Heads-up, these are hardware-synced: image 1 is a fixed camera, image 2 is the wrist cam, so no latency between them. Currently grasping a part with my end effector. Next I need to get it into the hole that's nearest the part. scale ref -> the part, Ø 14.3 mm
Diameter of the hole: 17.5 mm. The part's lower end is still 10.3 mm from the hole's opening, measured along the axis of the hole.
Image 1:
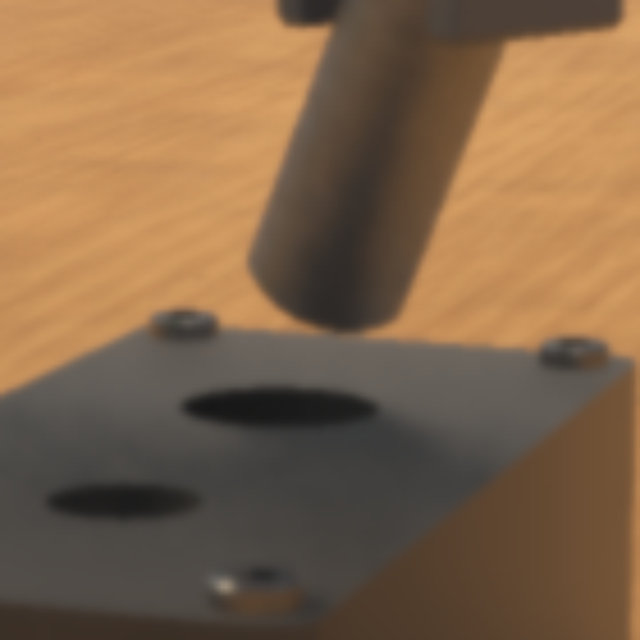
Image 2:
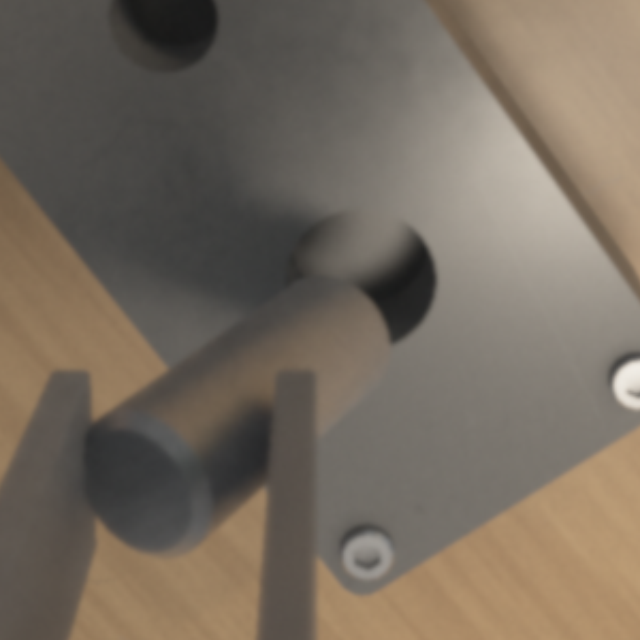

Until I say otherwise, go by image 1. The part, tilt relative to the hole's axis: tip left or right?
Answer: left
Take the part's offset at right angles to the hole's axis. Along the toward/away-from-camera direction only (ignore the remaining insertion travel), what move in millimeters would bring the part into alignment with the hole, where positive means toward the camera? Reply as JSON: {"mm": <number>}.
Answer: {"mm": -1.0}
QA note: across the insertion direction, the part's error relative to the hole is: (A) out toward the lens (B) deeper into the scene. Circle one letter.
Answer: A
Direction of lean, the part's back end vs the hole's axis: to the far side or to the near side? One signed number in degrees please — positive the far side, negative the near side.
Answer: -22
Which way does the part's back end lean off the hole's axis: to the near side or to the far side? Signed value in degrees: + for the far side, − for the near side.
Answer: -22
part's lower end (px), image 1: (321, 293)
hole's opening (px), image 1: (279, 407)
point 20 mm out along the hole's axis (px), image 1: (282, 180)
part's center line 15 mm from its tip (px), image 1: (375, 150)
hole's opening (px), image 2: (361, 280)
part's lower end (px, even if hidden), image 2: (336, 333)
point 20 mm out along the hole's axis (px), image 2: (363, 350)
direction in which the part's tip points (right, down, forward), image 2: [0.48, -0.24, 0.84]
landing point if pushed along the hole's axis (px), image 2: (336, 298)
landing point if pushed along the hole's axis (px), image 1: (319, 409)
